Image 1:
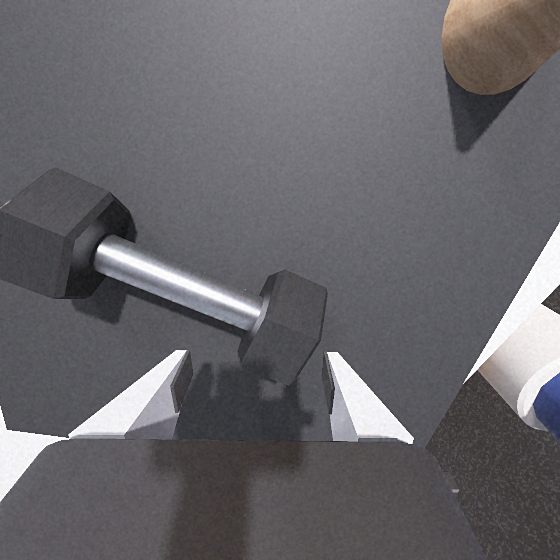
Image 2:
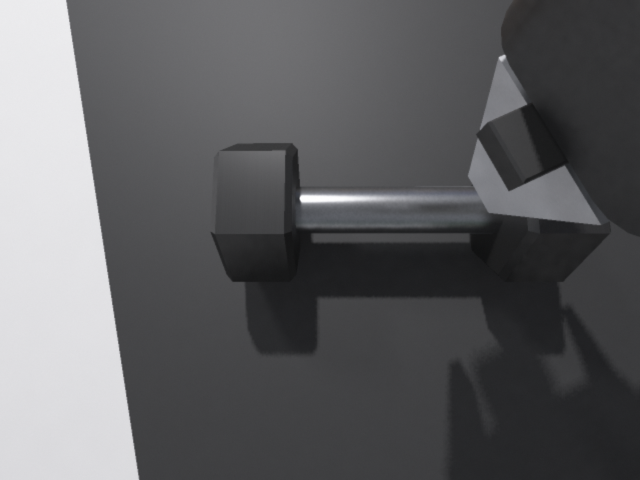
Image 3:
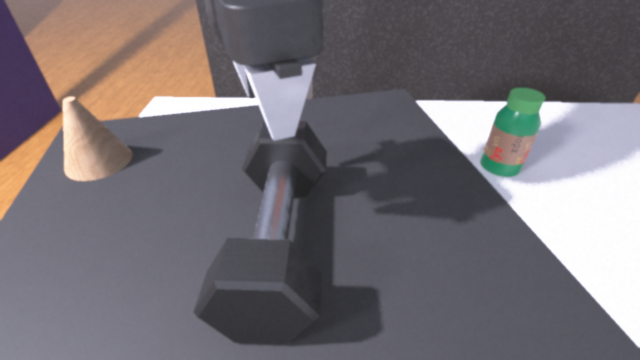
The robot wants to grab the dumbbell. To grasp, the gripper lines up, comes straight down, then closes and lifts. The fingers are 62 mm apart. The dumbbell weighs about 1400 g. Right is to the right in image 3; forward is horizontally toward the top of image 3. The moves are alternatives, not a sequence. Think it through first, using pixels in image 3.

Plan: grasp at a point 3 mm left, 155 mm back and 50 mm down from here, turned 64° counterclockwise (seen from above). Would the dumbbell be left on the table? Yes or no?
Open fingertips: (182, 344) and (299, 351)
Their height above the table: 35 mm
Way in: clear.
Between the pads: nothing. They close 10 mm to the side of it.
Answer: Yes

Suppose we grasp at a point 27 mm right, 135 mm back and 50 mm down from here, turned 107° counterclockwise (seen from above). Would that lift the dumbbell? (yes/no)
Open fingertips: (251, 348) and (340, 283)
Their height above the table: 35 mm
Way in: clear.
The fingers overlap it by 28 mm from their tips.
They meet a corner or a slope.
That's too steep for friction to hold.
Answer: no

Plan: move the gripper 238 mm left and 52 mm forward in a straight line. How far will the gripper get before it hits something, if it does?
Path of the gripper's tip: (269, 114) to (5, 86)
Height above the table: 86 mm to 86 mm
Nothing is in the way.
Answer: All the way

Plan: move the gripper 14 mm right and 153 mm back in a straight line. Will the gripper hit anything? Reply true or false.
Path of the gripper's tip: (269, 114) to (261, 289)
Height above the table: 86 mm to 86 mm
Nothing is in the way.
Answer: false
